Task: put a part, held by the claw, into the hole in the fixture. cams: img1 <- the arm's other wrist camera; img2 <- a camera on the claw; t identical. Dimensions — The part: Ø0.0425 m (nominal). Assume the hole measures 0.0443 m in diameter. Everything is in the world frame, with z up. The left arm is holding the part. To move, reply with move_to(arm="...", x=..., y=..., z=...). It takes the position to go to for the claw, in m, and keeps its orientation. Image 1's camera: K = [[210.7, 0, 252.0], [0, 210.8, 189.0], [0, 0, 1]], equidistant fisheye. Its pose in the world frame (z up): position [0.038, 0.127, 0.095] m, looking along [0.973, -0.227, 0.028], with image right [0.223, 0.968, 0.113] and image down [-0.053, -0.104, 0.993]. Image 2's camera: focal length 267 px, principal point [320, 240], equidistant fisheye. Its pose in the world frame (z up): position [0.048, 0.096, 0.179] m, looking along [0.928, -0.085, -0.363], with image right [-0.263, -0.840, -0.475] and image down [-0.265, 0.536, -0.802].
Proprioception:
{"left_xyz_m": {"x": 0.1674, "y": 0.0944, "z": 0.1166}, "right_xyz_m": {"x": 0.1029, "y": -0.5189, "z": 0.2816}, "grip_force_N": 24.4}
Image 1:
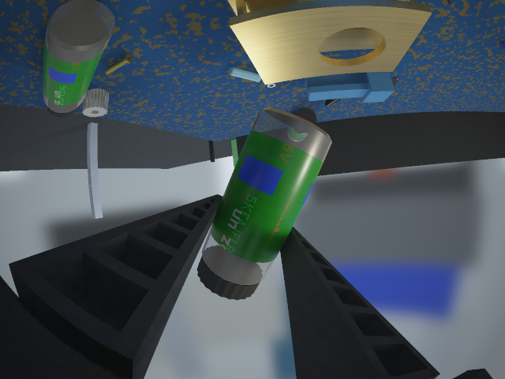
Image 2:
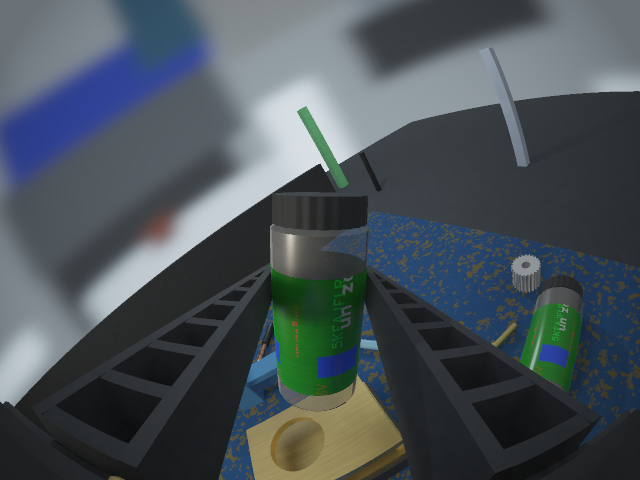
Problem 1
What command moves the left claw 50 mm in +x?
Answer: move_to(arm="left", x=0.2174, y=0.0944, z=0.1166)
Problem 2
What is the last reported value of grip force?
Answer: 24.4 N
